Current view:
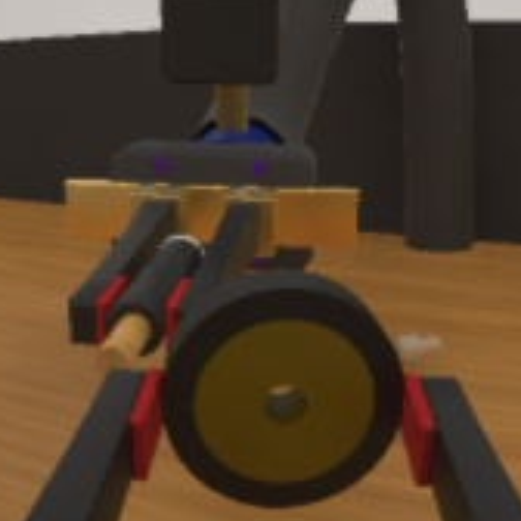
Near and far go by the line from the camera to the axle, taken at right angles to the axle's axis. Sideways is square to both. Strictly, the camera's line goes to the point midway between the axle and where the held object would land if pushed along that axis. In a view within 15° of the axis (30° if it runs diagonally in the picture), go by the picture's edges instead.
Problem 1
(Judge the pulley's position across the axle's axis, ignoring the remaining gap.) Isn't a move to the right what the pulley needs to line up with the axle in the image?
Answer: No
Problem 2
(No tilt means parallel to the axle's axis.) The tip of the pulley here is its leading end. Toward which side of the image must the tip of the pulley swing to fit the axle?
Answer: Right
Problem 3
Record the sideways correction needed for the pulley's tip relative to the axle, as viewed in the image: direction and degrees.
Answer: Right, 9°
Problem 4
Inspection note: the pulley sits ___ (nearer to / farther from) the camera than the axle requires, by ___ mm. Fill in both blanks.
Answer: Nearer to, 14 mm
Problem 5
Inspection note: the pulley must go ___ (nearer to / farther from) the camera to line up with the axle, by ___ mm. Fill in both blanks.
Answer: Farther from, 14 mm
